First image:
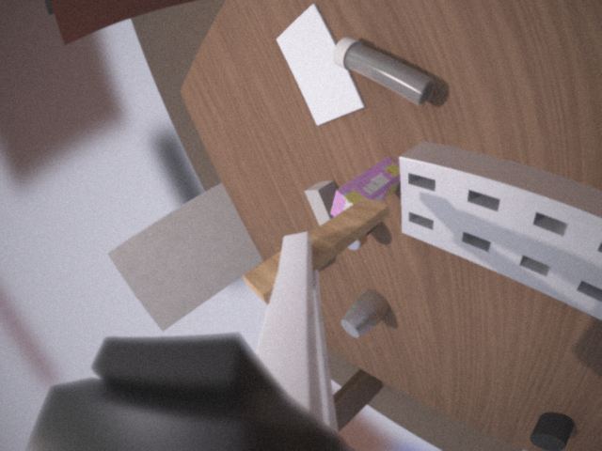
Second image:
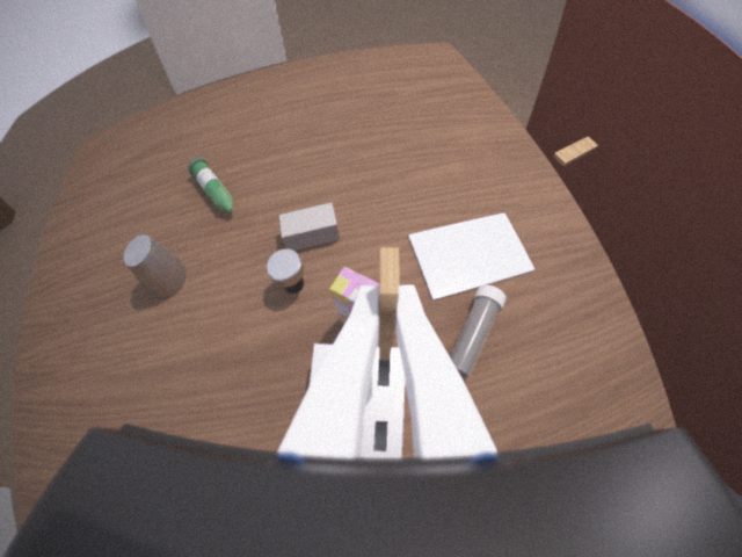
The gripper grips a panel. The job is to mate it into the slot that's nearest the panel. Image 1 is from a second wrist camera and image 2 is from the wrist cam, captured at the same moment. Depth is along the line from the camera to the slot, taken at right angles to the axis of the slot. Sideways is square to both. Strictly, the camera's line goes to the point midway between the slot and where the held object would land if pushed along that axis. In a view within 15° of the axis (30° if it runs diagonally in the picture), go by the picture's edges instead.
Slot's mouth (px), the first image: [421, 182]
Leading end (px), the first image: [376, 205]
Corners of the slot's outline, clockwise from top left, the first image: [408, 172], [435, 179], [435, 191], [408, 183]
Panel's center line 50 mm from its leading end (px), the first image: [312, 250]
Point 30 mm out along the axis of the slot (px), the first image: [397, 202]
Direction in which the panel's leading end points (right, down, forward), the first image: [0.76, -0.48, 0.44]
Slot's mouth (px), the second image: [384, 371]
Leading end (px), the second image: [384, 343]
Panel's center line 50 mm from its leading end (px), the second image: [386, 309]
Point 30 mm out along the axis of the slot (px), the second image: [383, 362]
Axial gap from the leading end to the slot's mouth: 39.5 mm
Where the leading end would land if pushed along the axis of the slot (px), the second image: [384, 359]
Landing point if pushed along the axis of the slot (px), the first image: [410, 178]
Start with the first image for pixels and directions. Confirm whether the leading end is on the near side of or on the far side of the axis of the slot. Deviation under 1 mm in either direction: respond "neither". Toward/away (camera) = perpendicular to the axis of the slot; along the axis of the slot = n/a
Far side
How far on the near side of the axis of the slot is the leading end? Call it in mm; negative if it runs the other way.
-5.7
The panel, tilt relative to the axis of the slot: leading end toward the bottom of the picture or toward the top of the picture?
Down
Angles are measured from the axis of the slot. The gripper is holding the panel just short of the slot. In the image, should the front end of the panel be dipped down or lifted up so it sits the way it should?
up
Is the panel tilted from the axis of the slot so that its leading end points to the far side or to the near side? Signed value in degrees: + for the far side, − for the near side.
0
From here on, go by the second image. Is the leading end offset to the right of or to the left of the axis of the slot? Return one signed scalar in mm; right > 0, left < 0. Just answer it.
0.7
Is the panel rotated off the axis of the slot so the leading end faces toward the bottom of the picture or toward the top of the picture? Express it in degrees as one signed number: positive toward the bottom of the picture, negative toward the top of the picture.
2
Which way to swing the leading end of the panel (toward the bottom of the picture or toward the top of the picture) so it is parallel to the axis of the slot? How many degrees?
Up, 2 deg
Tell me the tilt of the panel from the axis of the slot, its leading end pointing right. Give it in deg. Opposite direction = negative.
-2
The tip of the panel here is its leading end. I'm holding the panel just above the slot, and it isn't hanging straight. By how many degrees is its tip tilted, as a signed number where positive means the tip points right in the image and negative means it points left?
-2°
